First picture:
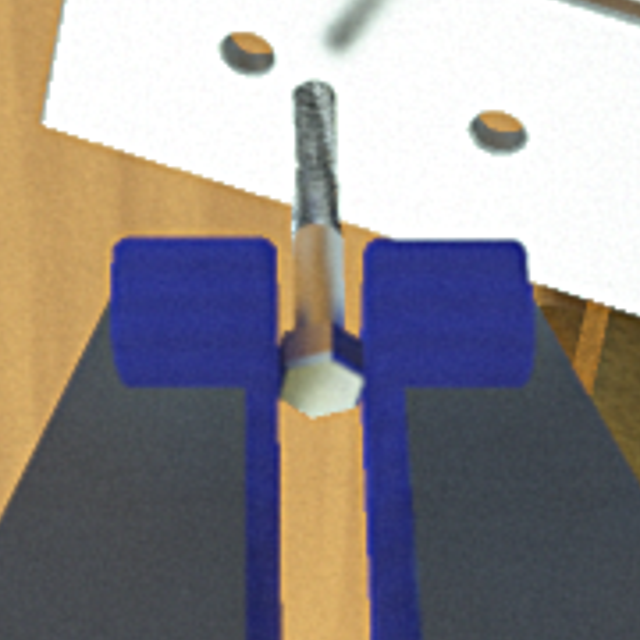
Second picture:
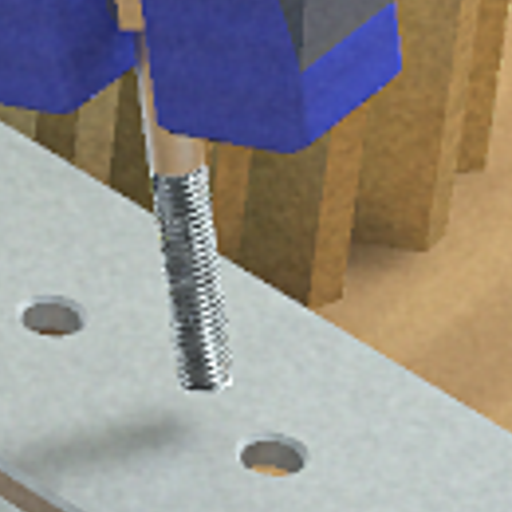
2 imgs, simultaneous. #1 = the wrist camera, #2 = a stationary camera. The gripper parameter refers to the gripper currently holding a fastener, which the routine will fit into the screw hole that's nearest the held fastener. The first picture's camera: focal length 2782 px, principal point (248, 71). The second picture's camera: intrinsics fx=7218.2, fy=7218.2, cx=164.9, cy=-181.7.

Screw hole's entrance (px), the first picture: (247, 54)
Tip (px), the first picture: (313, 94)
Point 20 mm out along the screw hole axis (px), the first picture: (159, 280)
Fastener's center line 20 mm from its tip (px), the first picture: (319, 333)
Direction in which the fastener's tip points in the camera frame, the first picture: [0.00, -0.66, 0.75]
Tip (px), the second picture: (205, 382)
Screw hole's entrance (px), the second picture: (272, 453)
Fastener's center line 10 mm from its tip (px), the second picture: (183, 211)
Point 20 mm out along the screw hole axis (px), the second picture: (314, 132)
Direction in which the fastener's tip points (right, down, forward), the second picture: [0.12, 0.92, 0.38]
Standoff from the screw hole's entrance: 2.1 mm
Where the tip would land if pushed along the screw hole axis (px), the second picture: (201, 415)
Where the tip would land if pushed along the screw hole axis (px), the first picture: (321, 72)
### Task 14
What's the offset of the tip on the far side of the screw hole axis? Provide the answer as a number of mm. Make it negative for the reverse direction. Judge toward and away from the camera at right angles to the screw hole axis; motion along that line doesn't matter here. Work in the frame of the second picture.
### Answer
+2.7
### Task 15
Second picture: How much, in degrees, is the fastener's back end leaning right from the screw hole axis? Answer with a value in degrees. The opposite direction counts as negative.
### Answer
-13
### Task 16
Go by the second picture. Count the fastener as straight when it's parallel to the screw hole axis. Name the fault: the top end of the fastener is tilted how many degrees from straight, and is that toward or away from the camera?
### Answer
6 degrees away from the camera
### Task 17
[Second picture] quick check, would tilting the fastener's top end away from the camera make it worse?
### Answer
yes
